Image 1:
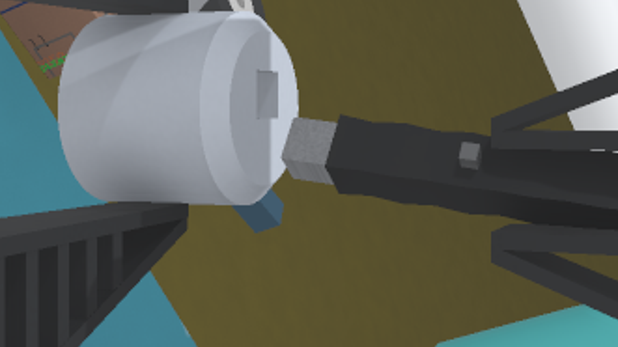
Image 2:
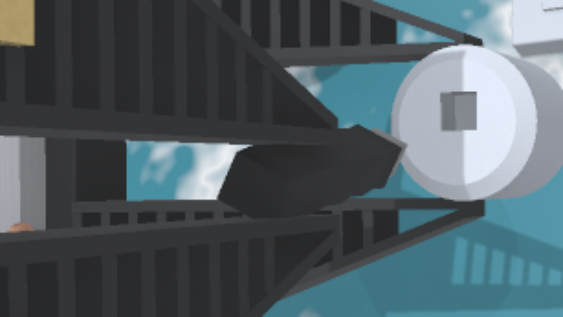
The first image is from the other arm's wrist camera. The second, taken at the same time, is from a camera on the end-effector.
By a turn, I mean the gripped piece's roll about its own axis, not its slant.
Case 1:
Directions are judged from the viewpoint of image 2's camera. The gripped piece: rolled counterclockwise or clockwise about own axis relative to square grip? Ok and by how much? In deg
29° clockwise
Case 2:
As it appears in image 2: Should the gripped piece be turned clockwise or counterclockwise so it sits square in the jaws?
Counterclockwise
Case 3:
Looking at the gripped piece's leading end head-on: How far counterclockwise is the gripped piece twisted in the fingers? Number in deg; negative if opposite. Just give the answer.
29
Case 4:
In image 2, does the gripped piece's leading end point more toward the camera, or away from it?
Away
